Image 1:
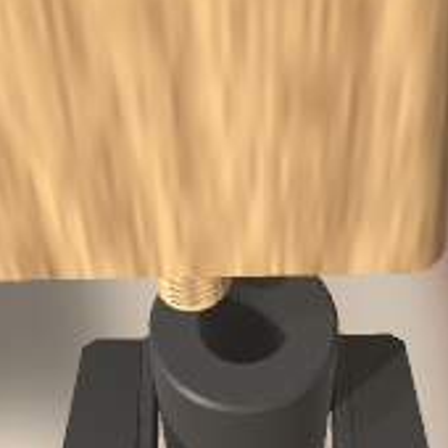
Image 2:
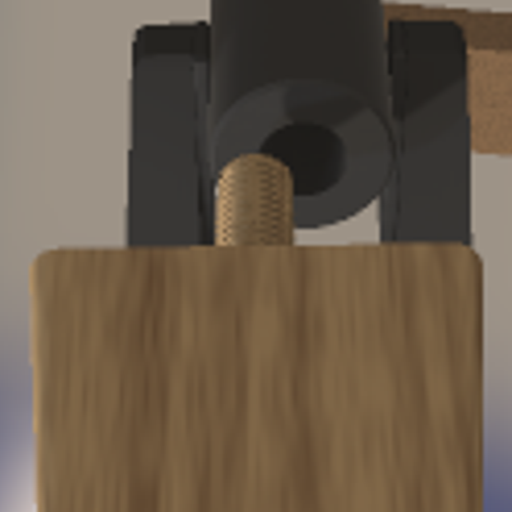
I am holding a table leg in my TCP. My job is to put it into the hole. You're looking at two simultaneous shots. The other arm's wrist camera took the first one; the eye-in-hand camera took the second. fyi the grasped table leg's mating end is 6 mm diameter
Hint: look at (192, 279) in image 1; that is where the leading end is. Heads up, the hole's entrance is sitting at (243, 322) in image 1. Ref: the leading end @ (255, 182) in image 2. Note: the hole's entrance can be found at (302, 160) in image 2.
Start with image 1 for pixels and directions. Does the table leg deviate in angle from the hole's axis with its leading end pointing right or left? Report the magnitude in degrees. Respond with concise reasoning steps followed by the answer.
Leading end at (192, 279)
20 mm back along its center line: (179, 109)
If it were straight, that would be at (179, 109)
The difference has a component of 0.0 px right
At about 16.09 px/mm, that's 0.0 / 16.09 = 0.0 mm
Its rear end leans asin(0.0 / 20) = 0° that way
Final answer: 0 deg

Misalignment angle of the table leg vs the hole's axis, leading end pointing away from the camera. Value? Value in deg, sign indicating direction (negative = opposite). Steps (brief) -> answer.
If it were straight, the table leg would be seen about 32° from end-on
It's seen about 32° from end-on
Its rear end leans 32 - 32 = 0°
Final answer: 0

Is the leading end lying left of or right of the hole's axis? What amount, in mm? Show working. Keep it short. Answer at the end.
Leading end at (192, 279), hole at (243, 322)
Gap along the axis ≈ 4.3 mm
Pushed straight in, it lands at (195, 308)
Its miss has a component of 47.6 px left
Scale that way ≈ 12.6 px/mm
Offset = 47.6 / 12.6 = 3.8 mm
Final answer: 3.8 mm left

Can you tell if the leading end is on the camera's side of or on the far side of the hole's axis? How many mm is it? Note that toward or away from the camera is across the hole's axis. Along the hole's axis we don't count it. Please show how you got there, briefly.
Image 1: leading end at (192, 279), hole at (243, 322)
Image 2: leading end at (255, 182), hole at (302, 160)
Let g be the gap along the axis, d the offset away from image 1's camera, and s the offset to the right in image 1
s ≈ -3.8 mm
In image 1 it looks 3.3 mm out along the axis: 0.49 g + 0.87 d + 0.04 s = 3.3
In image 2 it looks 1.5 mm out along the axis: 0.63 g - 0.78 d = 1.5
Solving: g = 4.3 mm, d = 1.5 mm
Final answer: 1.5 mm to the far side
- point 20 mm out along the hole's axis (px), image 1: (241, 168)
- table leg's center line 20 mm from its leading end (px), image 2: (257, 366)
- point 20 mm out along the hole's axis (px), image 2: (309, 336)
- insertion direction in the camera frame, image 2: [-0.01, -0.78, 0.62]
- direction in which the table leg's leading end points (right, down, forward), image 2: [-0.01, -0.78, 0.62]
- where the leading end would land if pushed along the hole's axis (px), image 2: (254, 147)
